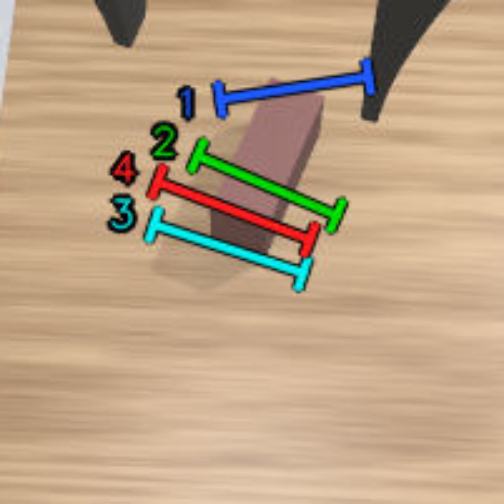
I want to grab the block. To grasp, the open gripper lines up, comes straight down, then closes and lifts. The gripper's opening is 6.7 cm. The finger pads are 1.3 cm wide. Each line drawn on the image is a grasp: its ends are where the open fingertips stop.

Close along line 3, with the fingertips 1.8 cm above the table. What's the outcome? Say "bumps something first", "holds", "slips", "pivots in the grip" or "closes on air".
holds
